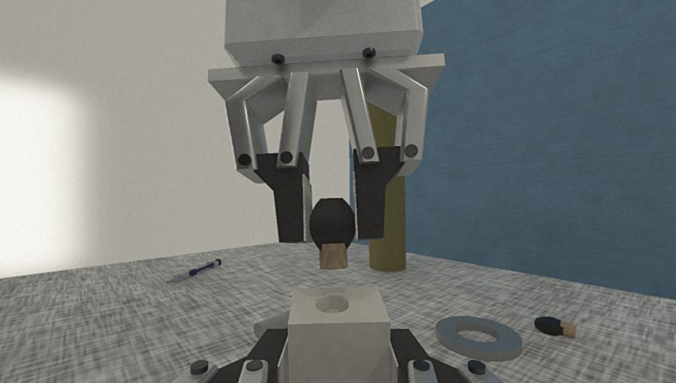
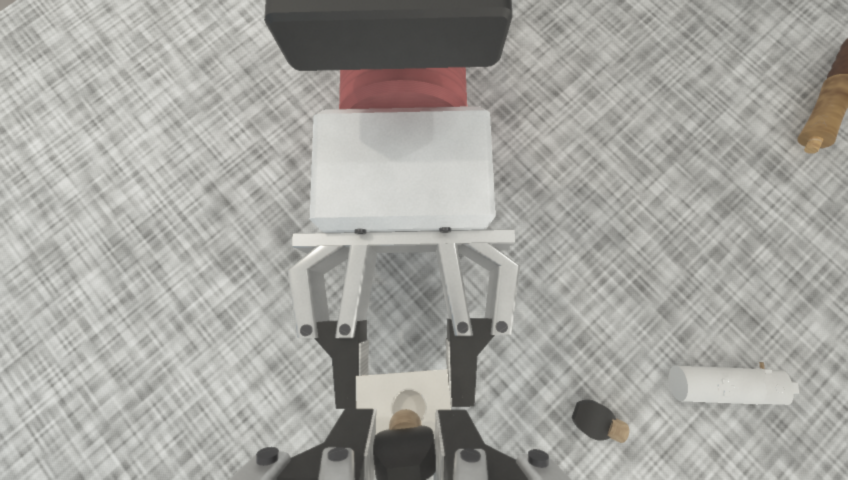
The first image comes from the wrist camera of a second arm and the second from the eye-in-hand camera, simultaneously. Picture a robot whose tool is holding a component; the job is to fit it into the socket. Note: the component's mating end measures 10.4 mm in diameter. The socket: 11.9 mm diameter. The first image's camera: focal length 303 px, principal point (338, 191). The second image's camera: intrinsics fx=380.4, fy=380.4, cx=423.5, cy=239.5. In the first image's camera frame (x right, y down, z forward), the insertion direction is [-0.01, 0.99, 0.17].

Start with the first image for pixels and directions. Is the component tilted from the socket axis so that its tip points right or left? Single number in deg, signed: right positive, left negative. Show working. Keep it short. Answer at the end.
Tip at (333, 268)
20 mm back along its center line: (331, 214)
If it were straight, that would be at (334, 215)
The difference has a component of 2.6 px left
At about 2.72 px/mm, that's 2.6 / 2.72 = 1.0 mm
Its tail end leans asin(1.0 / 20) = 3° that way, so its tip points right
So: 3

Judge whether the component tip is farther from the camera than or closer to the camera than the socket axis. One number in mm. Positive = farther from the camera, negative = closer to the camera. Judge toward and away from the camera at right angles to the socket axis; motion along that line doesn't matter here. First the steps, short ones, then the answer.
Tip at (333, 268), socket at (332, 303)
Gap along the axis ≈ 11.3 mm
Pushed straight in, it lands at (333, 297)
Its miss has a component of 6.0 px farther from the camera
Scale that way ≈ 1.43 px/mm
Offset = 6.0 / 1.43 = 4.2 mm
So: 4.2

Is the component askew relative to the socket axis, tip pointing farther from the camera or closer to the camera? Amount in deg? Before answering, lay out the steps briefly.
If it were straight, the component would be seen about 66° from end-on
It's seen about 87° from end-on
Its tail end leans 87 - 66 = 21° farther from the camera, so its tip points closer to the camera
So: closer, 21 degrees

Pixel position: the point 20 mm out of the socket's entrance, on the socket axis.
(332, 250)

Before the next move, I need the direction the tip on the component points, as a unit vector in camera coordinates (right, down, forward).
[0.04, 0.98, -0.19]

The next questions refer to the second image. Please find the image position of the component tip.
(405, 424)

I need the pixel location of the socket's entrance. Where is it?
(408, 407)

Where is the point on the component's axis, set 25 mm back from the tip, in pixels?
(404, 472)

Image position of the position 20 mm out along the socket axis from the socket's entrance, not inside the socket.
(404, 412)

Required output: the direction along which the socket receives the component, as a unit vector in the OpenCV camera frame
[0.02, 0.35, 0.94]

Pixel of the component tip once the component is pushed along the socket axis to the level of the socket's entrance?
(407, 421)

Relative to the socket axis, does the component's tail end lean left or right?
right

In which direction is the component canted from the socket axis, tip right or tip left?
left

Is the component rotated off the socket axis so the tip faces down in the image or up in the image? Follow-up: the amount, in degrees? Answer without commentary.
up, 21 degrees
